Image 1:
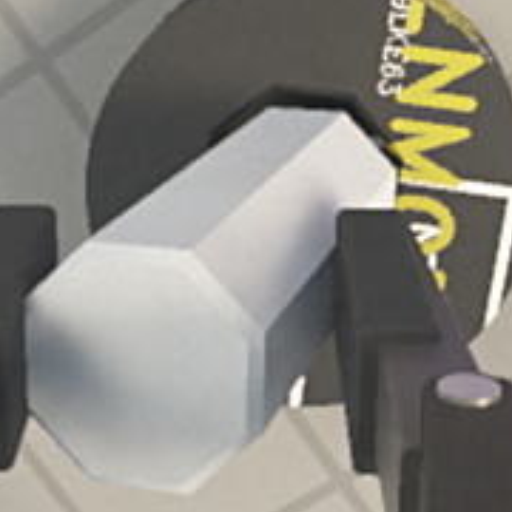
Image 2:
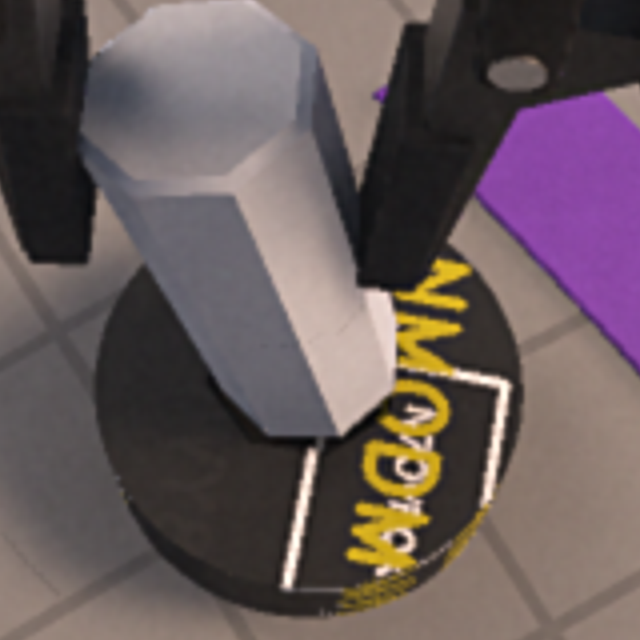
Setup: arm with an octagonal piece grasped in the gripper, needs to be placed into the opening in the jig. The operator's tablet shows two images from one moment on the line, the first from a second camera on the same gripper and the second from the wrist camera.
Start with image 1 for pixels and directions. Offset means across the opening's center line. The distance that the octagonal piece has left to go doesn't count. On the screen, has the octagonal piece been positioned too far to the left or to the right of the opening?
It has been positioned too far to the right.

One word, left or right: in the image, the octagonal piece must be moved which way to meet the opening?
left

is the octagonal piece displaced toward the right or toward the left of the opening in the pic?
toward the right

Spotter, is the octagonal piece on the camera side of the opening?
No

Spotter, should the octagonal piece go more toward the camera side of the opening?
Yes

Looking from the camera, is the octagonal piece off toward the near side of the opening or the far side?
Far side

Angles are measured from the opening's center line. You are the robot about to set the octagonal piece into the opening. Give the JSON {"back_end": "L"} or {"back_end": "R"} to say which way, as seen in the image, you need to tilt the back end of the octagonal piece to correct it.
{"back_end": "R"}
